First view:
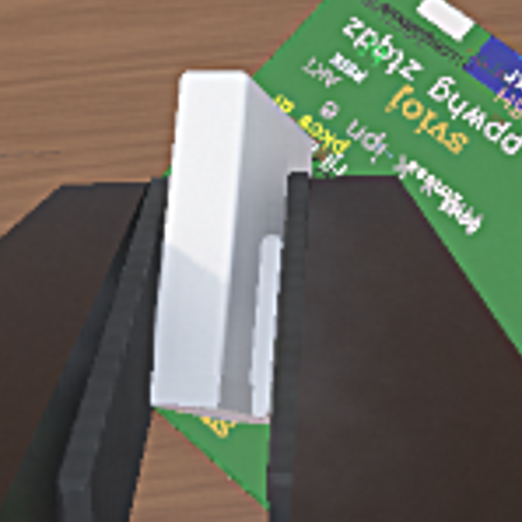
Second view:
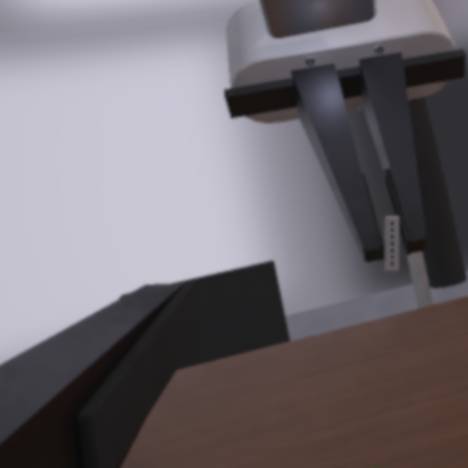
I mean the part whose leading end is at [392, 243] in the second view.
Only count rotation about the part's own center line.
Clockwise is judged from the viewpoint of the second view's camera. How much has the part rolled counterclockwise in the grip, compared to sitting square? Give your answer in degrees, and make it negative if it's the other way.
-12
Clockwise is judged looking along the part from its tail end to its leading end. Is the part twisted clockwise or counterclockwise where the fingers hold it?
counterclockwise
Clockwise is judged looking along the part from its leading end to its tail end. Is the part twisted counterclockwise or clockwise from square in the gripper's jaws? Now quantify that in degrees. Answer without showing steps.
clockwise, 12 deg
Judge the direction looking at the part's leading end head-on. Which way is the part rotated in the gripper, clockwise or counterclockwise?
clockwise
